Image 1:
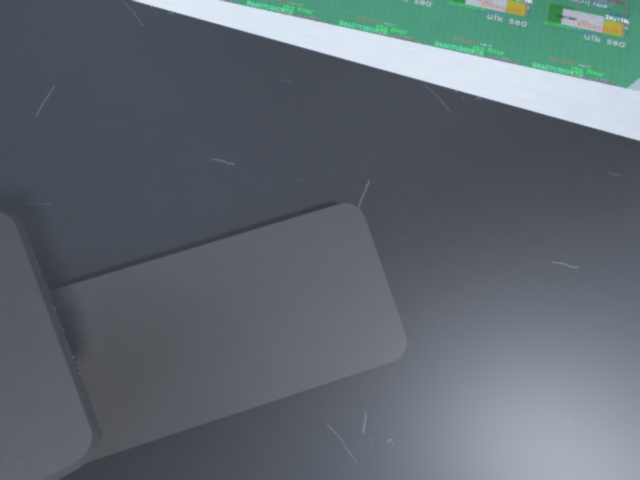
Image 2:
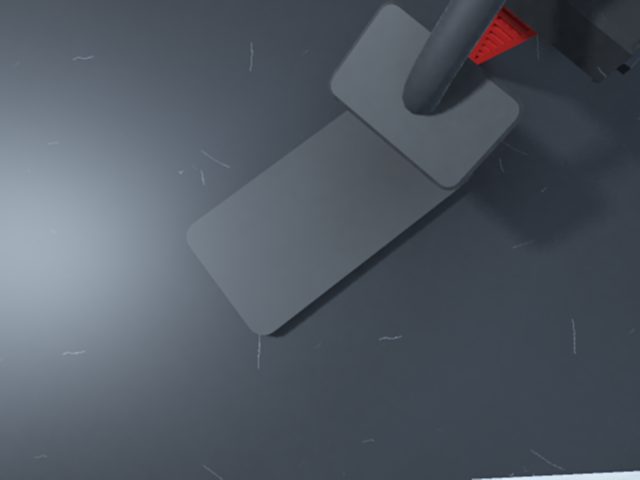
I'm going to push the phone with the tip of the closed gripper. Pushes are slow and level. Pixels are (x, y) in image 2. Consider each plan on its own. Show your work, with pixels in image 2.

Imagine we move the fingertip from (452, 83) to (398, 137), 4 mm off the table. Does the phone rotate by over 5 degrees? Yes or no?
Center of mass: (331, 203)
The line of the push goes through the center of mass.
That leaves almost no lever to turn it.
Answer: No

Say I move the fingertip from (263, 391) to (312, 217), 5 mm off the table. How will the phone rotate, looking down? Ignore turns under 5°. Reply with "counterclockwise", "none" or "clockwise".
Center of mass: (331, 203)
Looking along the push, its line passes 8 mm left of the center of mass.
Pushing on the left turns it clockwise.
Answer: clockwise

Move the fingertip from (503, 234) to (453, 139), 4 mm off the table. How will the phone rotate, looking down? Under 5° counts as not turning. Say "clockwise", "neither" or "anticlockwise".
Center of mass: (331, 203)
Looking along the push, its line passes 75 mm right of the center of mass.
Pushing on the right turns it counterclockwise.
Answer: anticlockwise

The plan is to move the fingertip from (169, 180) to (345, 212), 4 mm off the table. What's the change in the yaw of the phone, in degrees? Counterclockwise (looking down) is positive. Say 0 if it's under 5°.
Center of mass: (331, 203)
Looking along the push, its line passes 3 mm right of the center of mass.
The fingertip meets that side 42° from head-on, so it slides along it, and the force ends up right of the center of mass.
That turns it counterclockwise.
Answer: 9

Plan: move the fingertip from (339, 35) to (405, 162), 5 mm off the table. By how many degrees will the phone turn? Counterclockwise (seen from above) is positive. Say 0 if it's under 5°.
Center of mass: (331, 203)
Looking along the push, its line passes 46 mm left of the center of mass.
Pushing on the left turns it clockwise.
Answer: -27

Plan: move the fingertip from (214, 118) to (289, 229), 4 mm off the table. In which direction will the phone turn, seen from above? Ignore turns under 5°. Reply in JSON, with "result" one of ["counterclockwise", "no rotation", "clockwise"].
Center of mass: (331, 203)
Looking along the push, its line passes 26 mm right of the center of mass.
Pushing on the right turns it counterclockwise.
Answer: {"result": "counterclockwise"}

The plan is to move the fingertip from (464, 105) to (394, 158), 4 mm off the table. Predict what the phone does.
Center of mass: (331, 203)
Looking along the push, its line passes 1 mm left of the center of mass.
That leaves almost no lever to turn it.
Answer: It slides along with almost no turn.

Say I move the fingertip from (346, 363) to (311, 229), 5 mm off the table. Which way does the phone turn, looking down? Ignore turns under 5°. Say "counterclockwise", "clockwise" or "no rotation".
Center of mass: (331, 203)
Looking along the push, its line passes 14 mm left of the center of mass.
Pushing on the left turns it clockwise.
Answer: clockwise
